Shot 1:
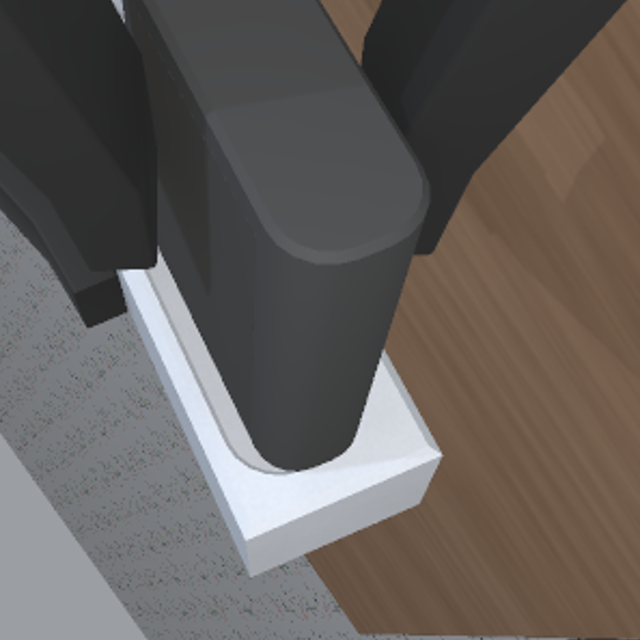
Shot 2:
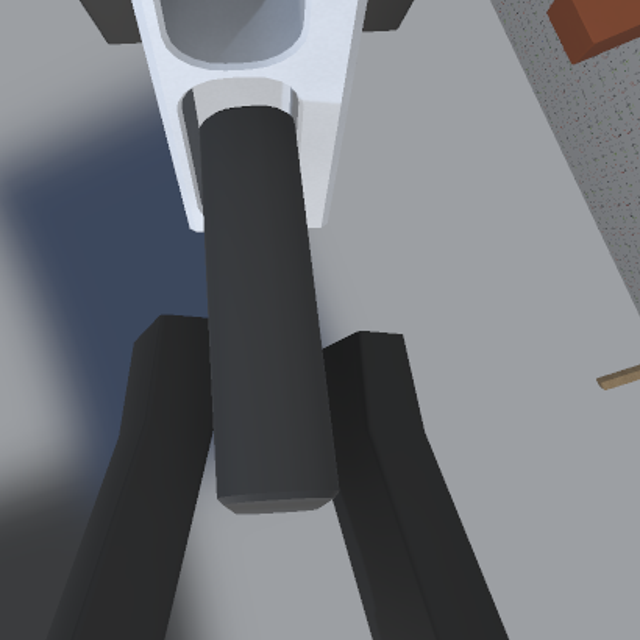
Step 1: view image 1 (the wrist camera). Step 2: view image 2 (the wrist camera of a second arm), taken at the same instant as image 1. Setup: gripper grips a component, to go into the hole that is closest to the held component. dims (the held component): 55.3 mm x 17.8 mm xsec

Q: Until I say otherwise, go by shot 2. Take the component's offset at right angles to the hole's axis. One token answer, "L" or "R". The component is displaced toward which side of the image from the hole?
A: R

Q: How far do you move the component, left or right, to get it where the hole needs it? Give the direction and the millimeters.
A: 1 mm left

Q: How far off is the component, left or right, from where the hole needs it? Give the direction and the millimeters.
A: 1 mm right

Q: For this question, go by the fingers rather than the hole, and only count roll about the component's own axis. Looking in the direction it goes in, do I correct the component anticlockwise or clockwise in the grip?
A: clockwise

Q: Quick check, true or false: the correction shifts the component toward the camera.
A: True

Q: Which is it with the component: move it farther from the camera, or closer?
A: Move it closer to the camera, 4 mm.

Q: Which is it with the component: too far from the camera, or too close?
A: Too far from the camera, 4 mm.

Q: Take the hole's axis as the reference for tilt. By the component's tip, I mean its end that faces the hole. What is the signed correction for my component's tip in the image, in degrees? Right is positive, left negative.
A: 3°

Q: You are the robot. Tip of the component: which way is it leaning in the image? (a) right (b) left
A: b
